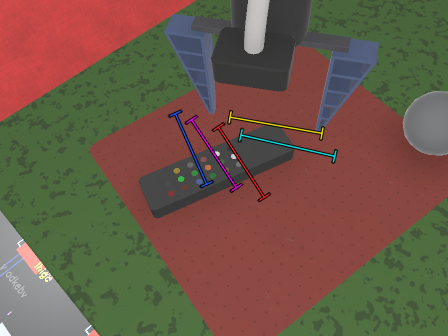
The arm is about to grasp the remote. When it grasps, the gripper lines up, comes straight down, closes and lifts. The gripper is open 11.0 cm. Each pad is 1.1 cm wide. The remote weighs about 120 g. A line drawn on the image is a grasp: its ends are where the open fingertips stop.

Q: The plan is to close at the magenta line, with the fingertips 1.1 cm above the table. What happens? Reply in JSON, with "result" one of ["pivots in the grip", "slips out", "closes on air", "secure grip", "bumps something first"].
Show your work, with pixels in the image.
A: Open fingertips: (191, 119) and (236, 187)
Way in: clear.
The fingers overlap it by 0.8 cm from their tips.
Width at the pads: 4.5 cm
Once gripped, the pads press on it head-on.
Weight: about 120 g
Center of mass: (218, 167), 0.4 cm horizontally from the middle of where it's gripped
The pads can hold that.
Answer: {"result": "secure grip"}
